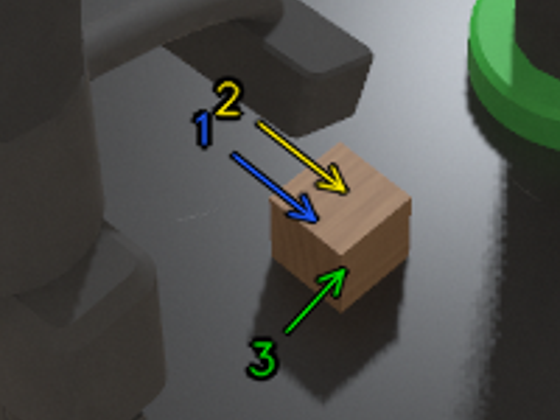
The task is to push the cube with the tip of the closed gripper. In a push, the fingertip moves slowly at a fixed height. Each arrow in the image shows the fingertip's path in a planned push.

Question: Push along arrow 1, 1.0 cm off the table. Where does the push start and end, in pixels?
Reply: From [234, 155] to [313, 219]

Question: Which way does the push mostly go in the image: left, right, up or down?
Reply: right

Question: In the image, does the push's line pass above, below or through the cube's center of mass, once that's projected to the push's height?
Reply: Through it

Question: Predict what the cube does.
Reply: It slides along with almost no turn.
